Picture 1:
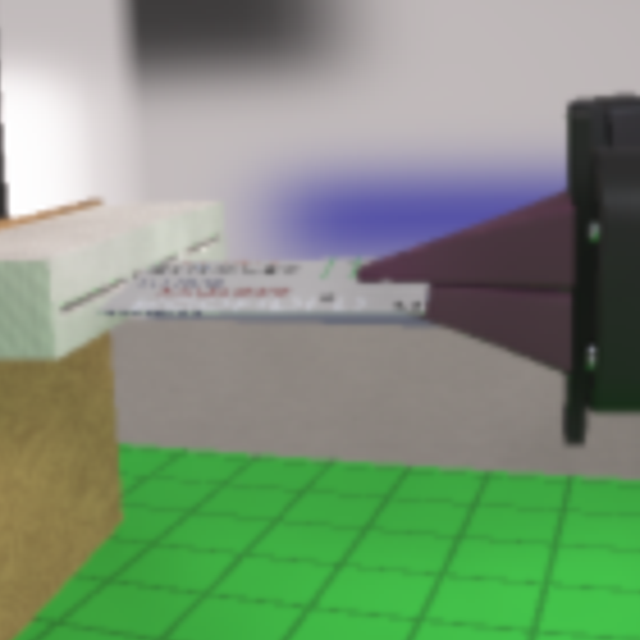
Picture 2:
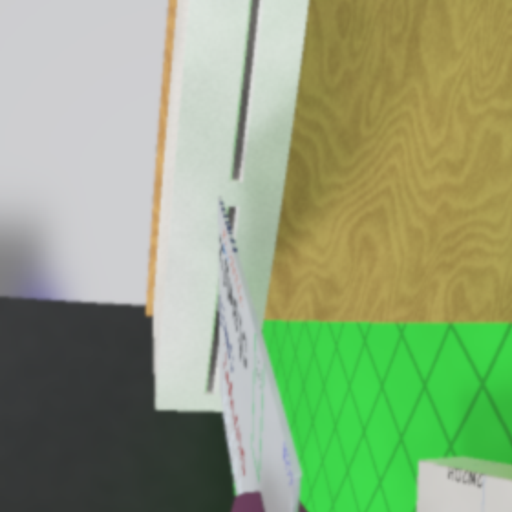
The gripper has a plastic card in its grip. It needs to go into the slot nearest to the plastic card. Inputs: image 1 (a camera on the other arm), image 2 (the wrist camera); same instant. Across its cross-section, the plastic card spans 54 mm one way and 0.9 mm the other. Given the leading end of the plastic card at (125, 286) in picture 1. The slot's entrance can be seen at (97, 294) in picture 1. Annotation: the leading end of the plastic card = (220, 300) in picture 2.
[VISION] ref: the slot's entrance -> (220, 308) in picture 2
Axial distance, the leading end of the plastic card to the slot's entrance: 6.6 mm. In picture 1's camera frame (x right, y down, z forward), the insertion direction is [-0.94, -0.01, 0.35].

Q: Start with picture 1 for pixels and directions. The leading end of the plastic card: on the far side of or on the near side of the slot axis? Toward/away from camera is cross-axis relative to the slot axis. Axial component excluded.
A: Far side

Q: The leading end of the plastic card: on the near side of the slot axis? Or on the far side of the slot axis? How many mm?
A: 5.6 mm to the far side

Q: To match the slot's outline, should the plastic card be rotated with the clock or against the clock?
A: with

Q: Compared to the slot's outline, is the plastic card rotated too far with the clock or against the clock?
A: against

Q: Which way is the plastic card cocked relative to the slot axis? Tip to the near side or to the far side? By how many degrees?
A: 0°
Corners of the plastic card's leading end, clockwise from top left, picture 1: (95, 310), (150, 263), (150, 266), (96, 313)
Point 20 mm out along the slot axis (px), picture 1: (164, 293)
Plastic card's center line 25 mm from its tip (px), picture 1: (209, 285)
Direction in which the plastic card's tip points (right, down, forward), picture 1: [-0.94, -0.01, 0.35]
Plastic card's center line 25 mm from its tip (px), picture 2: (232, 359)
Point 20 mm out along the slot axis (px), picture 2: (229, 352)
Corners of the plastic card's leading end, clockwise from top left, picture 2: (217, 201), (221, 201), (222, 384), (219, 384)
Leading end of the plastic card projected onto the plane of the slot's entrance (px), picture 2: (217, 287)
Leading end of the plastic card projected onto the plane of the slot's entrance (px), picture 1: (103, 286)
